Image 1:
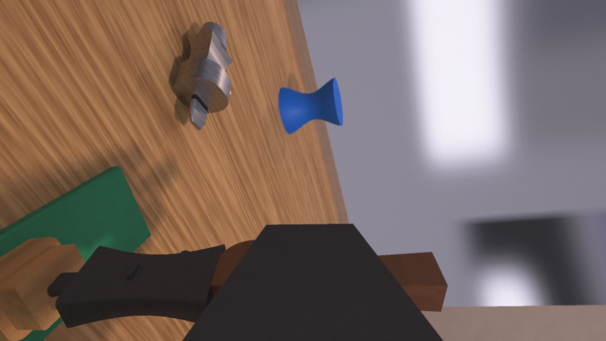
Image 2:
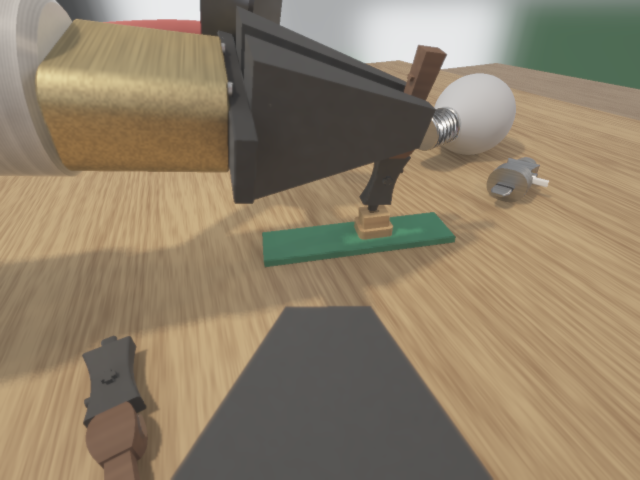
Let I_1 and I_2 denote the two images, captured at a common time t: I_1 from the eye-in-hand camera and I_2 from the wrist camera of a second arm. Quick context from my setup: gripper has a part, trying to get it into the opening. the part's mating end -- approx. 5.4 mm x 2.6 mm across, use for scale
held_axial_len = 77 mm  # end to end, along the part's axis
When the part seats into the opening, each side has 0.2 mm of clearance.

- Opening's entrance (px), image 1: (60, 284)
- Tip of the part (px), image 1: (57, 284)
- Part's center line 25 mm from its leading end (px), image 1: (177, 283)
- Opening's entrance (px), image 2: (374, 211)
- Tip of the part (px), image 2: (371, 209)
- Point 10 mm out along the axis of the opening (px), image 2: (375, 194)
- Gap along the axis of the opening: 0.7 mm
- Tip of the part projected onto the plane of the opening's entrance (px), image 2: (371, 210)
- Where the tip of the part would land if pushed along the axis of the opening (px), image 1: (54, 284)

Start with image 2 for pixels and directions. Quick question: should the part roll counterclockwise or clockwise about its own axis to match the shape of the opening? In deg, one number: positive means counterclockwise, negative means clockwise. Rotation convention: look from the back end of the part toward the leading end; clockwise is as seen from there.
-5

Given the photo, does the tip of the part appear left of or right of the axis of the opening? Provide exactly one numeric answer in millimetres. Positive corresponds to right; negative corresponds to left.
-1.1

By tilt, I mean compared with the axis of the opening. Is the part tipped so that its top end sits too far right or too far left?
right

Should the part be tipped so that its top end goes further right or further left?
left

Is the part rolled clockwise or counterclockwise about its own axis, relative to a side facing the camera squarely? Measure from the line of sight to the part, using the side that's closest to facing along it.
Counterclockwise

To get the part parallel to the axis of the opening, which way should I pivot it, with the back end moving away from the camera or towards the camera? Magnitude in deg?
7° away

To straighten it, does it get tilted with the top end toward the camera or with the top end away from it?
Top away
